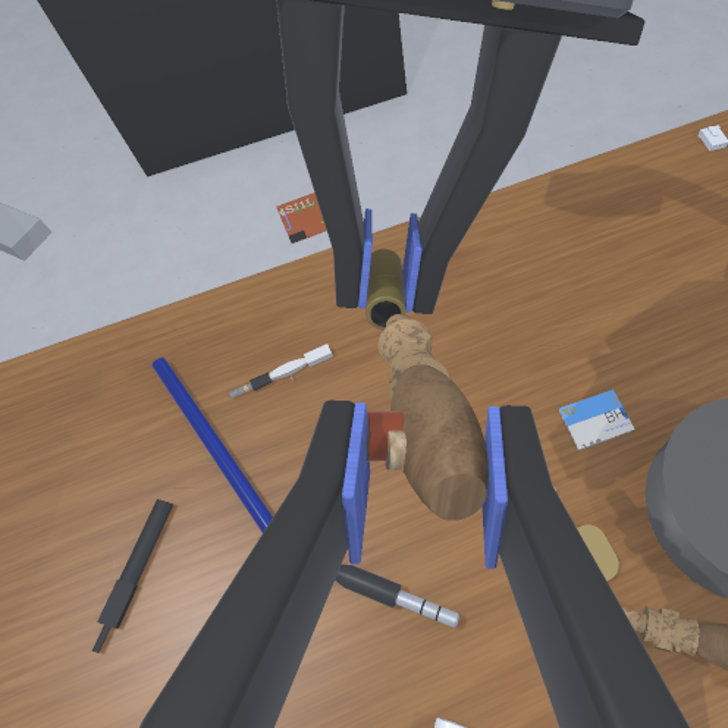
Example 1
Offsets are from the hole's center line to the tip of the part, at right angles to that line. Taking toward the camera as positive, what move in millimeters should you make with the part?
1 mm

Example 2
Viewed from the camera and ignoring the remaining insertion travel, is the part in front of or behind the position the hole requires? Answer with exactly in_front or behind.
behind

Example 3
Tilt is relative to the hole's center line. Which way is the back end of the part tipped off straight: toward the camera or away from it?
The back end is tipped toward the camera.

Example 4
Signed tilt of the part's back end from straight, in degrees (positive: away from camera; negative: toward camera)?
-7°

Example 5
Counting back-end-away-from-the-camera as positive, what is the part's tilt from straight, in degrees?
-7 degrees

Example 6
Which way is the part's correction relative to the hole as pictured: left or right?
Left

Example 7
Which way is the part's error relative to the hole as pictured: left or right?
Right

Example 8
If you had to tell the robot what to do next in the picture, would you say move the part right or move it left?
I'd say move it left.

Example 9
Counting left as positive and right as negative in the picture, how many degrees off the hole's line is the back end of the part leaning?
-7°
